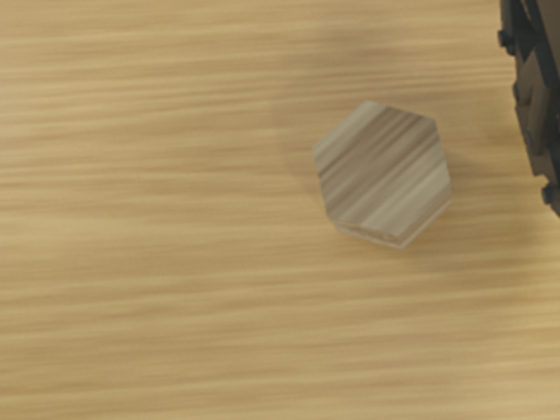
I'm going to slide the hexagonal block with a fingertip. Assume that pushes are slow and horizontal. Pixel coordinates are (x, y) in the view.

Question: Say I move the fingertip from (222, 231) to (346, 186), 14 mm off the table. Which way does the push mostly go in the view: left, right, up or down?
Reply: right

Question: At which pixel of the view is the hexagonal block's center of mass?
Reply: (384, 178)

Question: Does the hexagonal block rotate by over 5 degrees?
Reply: No.
